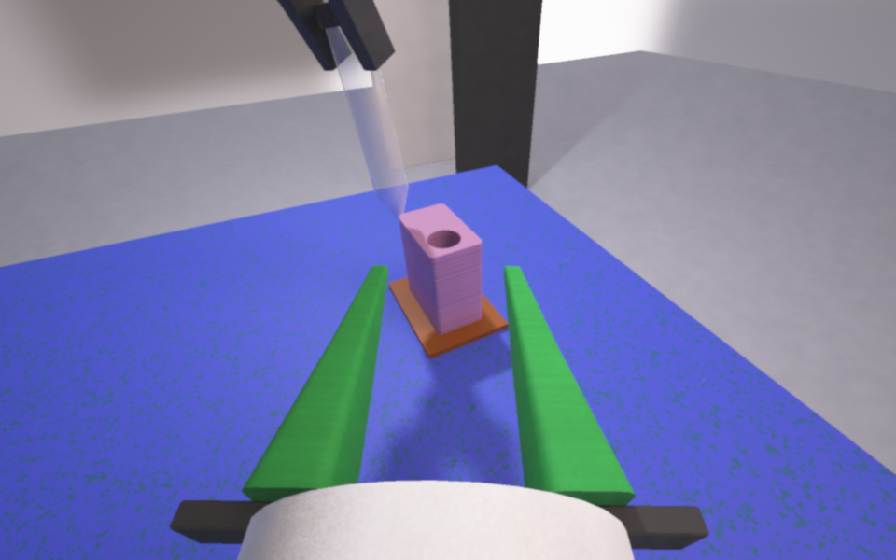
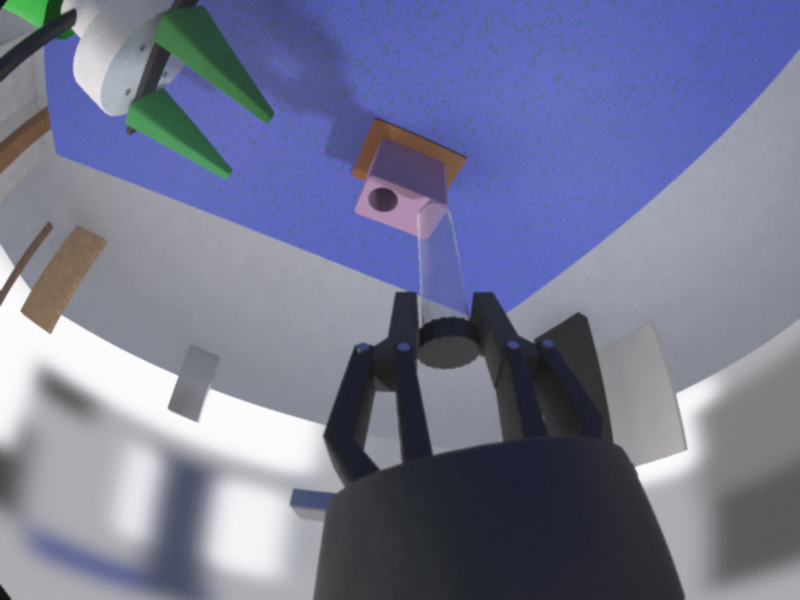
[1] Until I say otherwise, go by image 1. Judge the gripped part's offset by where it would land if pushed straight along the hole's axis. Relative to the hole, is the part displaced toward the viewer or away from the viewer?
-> Away from the viewer
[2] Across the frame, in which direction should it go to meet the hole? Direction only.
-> right
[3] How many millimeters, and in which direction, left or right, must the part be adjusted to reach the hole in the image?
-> 30.8 mm, right
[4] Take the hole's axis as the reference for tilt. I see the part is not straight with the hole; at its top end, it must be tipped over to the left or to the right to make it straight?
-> It must be tipped to the right.
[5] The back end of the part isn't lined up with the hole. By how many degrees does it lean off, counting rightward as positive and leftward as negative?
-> -6°
